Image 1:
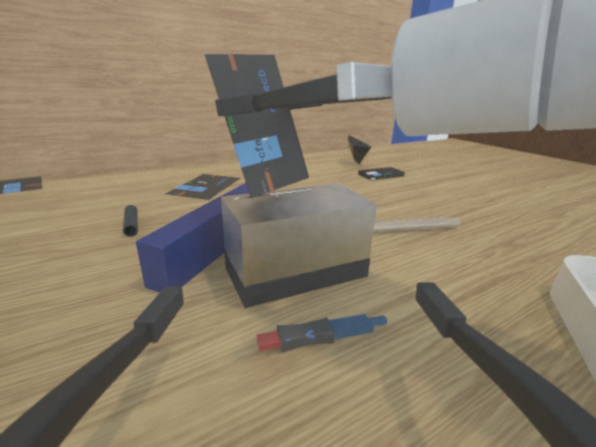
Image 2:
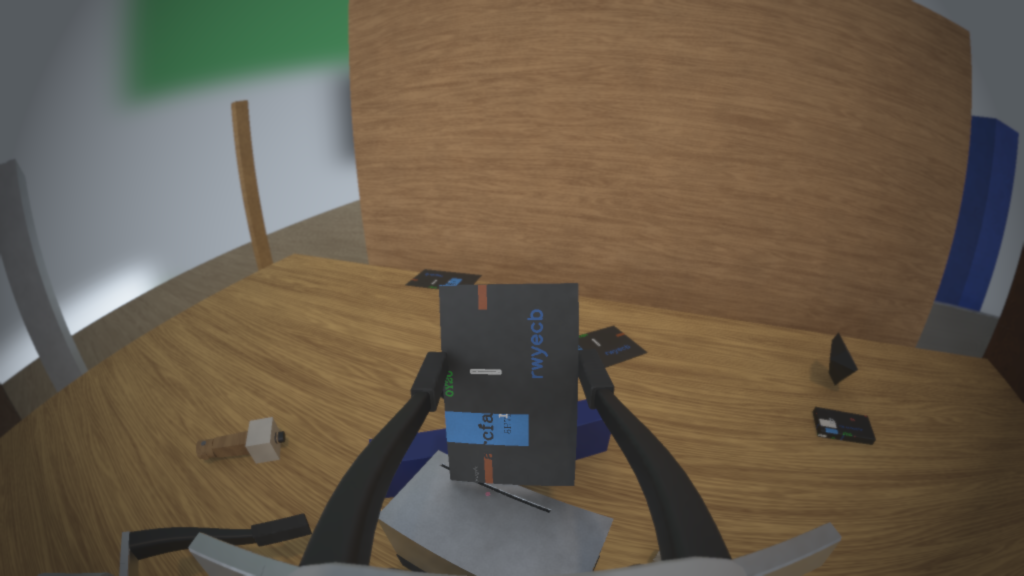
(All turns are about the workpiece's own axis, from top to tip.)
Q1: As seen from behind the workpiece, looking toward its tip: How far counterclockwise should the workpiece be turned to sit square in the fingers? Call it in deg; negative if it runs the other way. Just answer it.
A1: +7
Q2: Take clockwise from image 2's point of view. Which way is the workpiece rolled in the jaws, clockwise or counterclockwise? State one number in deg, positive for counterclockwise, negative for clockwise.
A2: -7
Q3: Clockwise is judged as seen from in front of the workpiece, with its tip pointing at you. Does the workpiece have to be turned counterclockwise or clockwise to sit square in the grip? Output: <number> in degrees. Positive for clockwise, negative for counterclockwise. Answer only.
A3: +7
